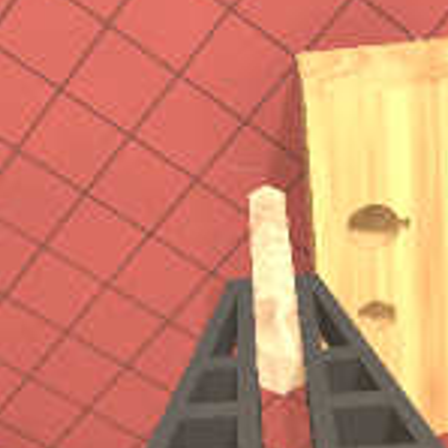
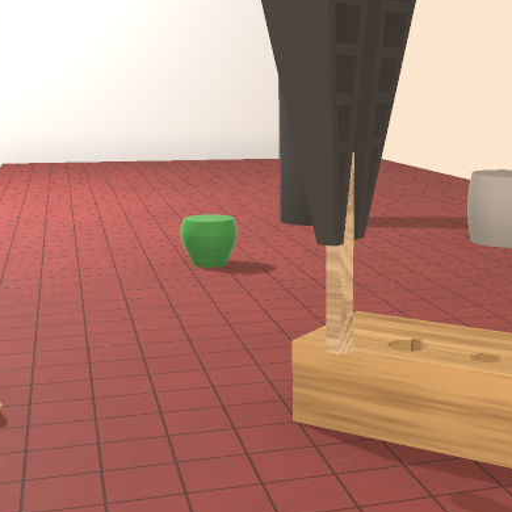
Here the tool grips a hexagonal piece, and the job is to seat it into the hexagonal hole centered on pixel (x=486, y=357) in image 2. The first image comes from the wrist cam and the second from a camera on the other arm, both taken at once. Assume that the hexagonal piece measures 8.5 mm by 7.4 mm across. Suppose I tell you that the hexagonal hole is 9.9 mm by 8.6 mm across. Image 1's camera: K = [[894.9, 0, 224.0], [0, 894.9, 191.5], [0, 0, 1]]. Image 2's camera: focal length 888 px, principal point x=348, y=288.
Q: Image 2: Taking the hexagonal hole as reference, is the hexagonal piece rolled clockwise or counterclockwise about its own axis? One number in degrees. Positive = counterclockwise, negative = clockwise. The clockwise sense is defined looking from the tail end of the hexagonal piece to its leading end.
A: -1
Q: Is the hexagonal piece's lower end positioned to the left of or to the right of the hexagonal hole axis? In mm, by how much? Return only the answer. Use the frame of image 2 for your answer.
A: 41.5 mm left
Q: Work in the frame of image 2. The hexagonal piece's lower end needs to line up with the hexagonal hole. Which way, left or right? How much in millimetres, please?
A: 41.5 mm right
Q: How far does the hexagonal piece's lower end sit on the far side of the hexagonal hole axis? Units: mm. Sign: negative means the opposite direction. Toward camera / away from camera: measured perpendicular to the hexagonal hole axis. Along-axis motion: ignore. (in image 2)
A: -6.4
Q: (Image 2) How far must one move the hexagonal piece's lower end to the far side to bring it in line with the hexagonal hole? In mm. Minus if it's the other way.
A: 6.4
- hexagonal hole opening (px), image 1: x=376, y=317
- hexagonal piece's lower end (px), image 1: x=266, y=202
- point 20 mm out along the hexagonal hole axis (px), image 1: x=390, y=374
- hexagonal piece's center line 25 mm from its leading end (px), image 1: x=272, y=268
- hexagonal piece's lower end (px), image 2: x=339, y=350
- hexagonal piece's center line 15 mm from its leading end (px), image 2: x=339, y=298
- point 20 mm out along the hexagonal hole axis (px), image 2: x=489, y=289
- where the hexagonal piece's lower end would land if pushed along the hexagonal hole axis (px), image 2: x=339, y=360
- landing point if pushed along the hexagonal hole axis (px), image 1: x=266, y=195
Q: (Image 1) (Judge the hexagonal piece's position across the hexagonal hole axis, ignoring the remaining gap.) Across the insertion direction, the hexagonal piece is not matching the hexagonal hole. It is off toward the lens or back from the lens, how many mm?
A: Toward the lens, 37.2 mm.
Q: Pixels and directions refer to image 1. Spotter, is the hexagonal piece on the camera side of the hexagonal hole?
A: Yes
